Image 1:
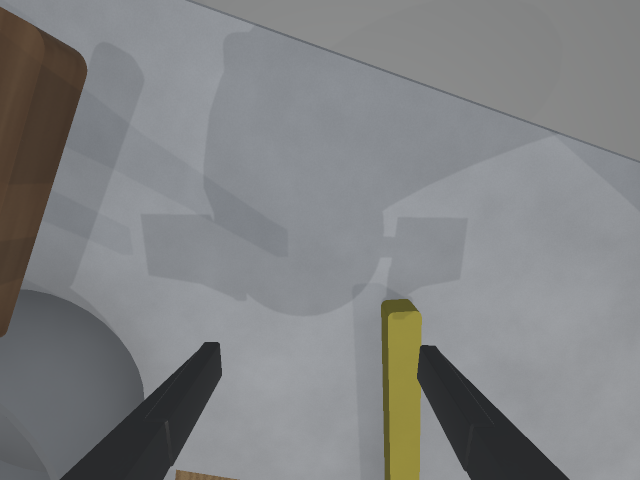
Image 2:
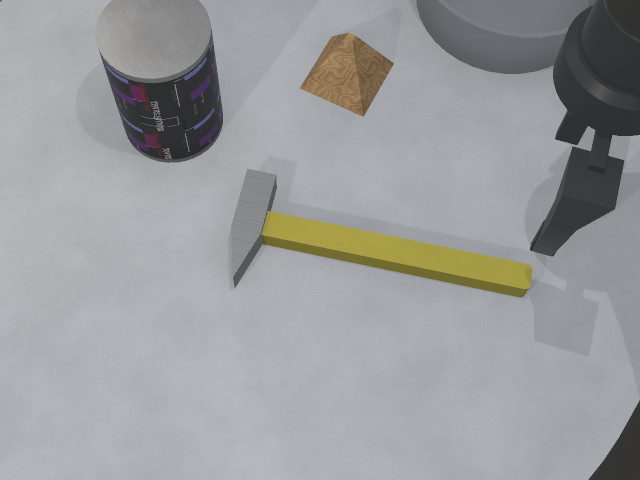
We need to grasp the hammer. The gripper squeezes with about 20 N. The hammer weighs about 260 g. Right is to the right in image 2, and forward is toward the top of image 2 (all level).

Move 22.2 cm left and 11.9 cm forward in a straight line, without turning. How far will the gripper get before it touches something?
About 23.8 cm
